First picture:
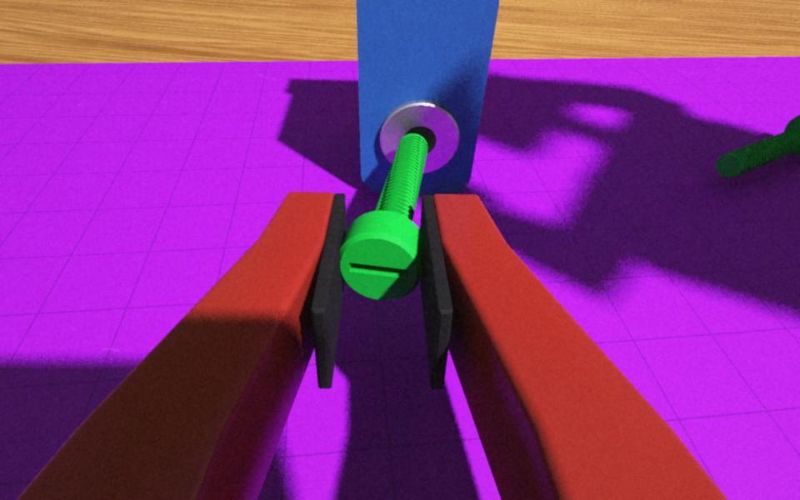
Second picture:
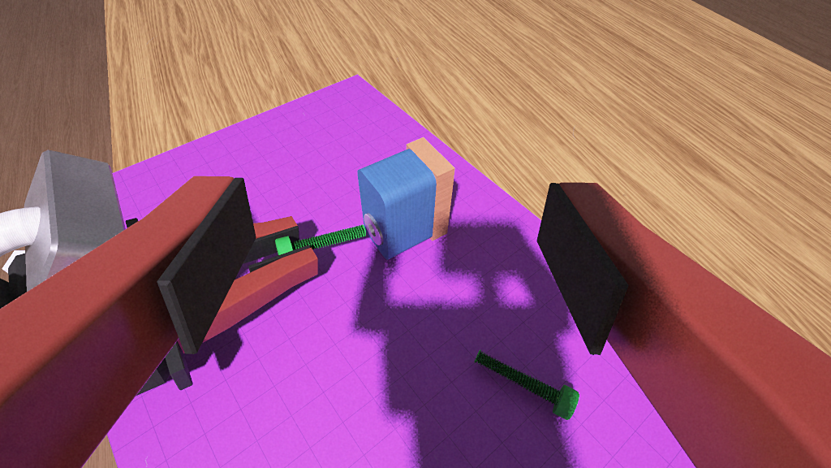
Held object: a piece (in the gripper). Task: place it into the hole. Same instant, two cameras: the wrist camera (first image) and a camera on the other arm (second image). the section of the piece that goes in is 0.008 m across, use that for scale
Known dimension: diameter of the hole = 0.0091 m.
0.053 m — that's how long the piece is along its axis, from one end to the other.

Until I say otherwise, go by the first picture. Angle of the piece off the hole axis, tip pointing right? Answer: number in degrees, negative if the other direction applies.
8
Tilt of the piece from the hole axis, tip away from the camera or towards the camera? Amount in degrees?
Away, 8°
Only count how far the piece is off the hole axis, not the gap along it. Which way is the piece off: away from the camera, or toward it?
toward
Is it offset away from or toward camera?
Toward
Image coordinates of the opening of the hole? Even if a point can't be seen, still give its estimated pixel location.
(419, 141)
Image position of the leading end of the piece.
(413, 147)
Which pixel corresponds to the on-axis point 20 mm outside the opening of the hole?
(423, 183)
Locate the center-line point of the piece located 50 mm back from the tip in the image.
(381, 260)
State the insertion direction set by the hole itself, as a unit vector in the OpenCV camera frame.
[-0.02, -0.68, 0.73]
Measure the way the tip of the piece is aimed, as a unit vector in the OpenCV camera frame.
[0.14, -0.58, 0.80]
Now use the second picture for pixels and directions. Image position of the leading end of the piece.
(364, 230)
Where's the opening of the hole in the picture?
(371, 230)
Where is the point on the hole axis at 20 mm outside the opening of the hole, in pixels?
(343, 243)
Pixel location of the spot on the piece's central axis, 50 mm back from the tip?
(283, 250)
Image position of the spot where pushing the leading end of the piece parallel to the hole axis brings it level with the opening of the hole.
(370, 227)
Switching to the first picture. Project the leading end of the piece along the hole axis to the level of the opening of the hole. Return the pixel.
(412, 138)
